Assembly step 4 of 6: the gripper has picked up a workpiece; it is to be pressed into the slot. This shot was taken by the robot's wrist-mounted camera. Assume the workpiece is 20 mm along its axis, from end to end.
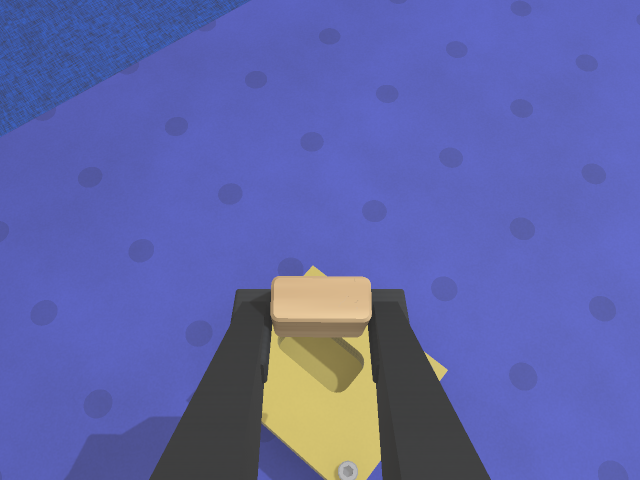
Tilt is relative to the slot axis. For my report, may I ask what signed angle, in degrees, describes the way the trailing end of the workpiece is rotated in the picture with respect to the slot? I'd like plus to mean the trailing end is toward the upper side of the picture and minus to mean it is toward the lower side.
-5.3°
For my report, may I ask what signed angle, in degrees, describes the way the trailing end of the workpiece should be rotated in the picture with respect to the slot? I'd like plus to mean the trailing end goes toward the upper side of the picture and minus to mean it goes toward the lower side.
+5.3°
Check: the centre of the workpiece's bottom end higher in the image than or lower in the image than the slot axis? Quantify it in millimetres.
1.0 mm lower
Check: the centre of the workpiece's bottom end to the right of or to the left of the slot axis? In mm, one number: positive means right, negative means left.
-0.4
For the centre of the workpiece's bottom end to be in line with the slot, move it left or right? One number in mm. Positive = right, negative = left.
0.4
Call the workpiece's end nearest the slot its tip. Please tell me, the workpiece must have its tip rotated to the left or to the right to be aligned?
To the right.
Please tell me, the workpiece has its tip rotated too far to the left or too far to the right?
Too far to the left.
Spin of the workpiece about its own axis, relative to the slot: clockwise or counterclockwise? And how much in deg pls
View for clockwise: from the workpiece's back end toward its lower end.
39.8° counterclockwise
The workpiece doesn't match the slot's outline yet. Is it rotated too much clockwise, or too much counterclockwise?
It's rotated too much counterclockwise.
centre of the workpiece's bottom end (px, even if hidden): (318, 317)
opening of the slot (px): (320, 351)
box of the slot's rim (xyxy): [271, 306, 369, 398]
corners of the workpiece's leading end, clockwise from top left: (277, 299), (360, 299), (360, 335), (276, 334)
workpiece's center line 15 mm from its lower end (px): (320, 303)
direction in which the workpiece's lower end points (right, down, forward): [-0.03, 0.33, 0.94]
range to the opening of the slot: 19.5 cm
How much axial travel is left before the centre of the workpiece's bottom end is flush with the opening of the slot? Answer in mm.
Hard to tell when looking along the axis: about 33 to 54 mm. A look from the side would help.
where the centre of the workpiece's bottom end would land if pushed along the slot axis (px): (319, 354)
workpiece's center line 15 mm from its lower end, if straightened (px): (318, 297)
